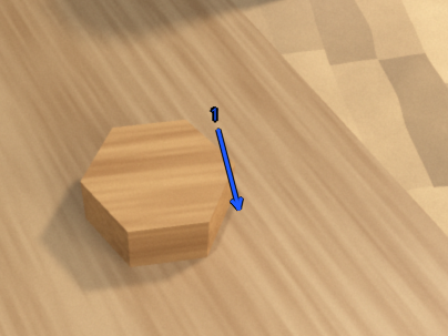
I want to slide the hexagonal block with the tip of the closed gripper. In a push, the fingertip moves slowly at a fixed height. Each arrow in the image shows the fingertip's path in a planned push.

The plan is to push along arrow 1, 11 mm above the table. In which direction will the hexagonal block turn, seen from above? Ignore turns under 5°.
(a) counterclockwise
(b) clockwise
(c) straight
b
